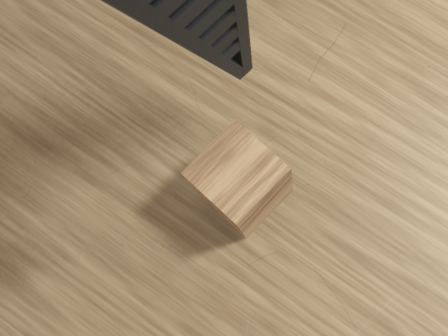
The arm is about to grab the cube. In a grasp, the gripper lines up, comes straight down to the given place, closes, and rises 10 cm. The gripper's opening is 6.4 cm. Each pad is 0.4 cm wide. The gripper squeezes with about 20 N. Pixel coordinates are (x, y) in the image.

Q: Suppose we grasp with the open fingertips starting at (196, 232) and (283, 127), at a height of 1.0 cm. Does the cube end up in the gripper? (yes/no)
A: yes
